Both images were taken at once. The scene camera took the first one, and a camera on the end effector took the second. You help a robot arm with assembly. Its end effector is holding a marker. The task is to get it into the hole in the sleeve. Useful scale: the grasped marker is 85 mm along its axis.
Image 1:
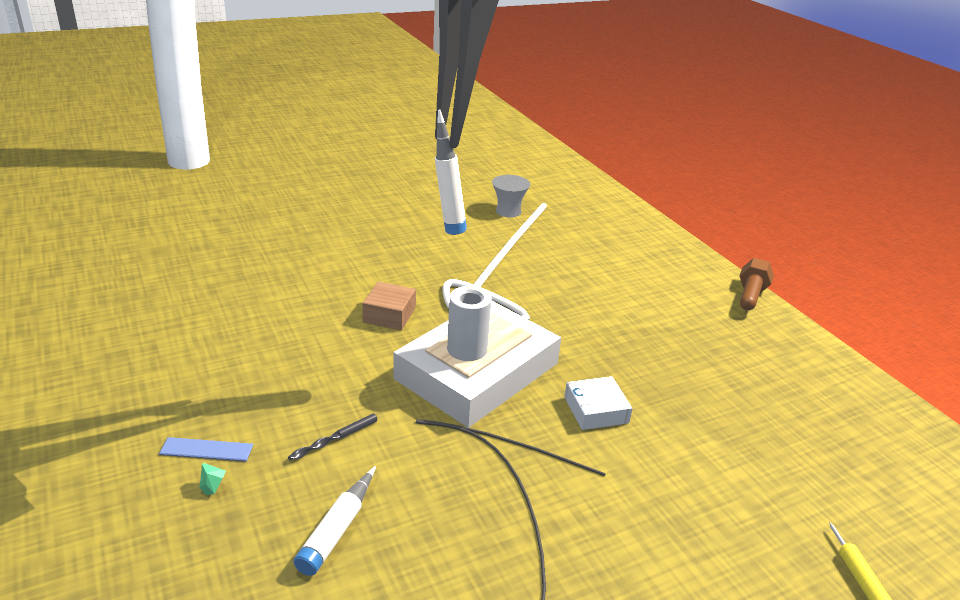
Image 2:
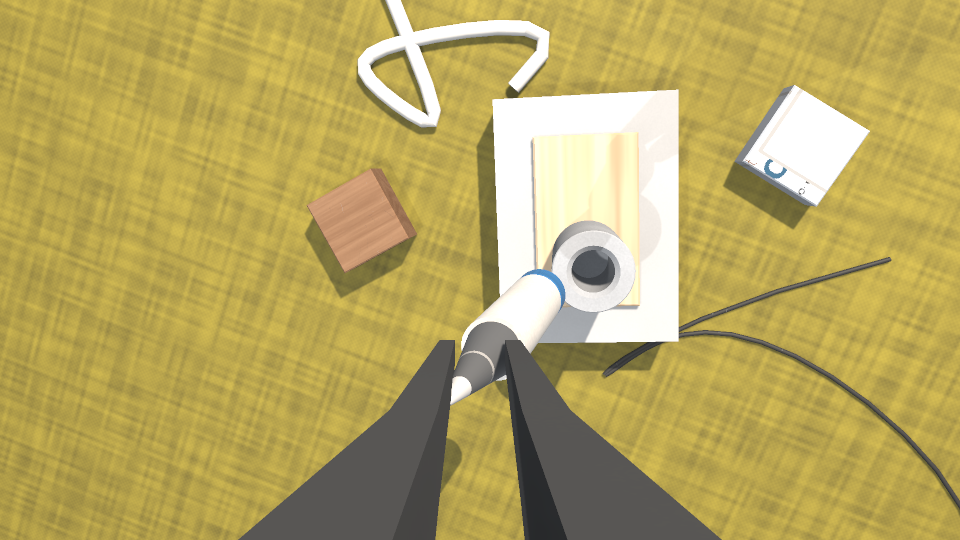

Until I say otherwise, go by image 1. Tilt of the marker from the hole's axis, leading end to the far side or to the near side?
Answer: Near side
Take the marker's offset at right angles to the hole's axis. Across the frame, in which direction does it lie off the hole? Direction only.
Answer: left
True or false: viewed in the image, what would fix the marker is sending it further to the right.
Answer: True
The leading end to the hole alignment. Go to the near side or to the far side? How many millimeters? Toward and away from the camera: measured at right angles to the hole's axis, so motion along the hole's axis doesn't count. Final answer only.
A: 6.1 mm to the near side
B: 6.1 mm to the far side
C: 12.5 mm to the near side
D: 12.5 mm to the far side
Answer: C
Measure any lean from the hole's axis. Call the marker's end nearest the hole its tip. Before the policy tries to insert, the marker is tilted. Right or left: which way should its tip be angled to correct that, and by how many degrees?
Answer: Left, 10 degrees
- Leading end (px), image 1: [456, 230]
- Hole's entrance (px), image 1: [470, 296]
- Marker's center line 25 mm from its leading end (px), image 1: [451, 197]
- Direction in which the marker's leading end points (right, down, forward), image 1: [0.11, 0.87, 0.48]
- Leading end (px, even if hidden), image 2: [540, 293]
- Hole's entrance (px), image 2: [593, 272]
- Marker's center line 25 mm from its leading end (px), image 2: [521, 315]
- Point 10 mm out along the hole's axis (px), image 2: [595, 276]
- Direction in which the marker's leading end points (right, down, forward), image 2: [0.28, -0.20, 0.94]
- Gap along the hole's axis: 45.6 mm
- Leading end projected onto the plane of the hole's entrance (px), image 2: [543, 270]
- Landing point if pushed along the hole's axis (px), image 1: [453, 286]
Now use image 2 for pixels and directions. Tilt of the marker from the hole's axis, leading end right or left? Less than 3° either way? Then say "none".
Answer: Right
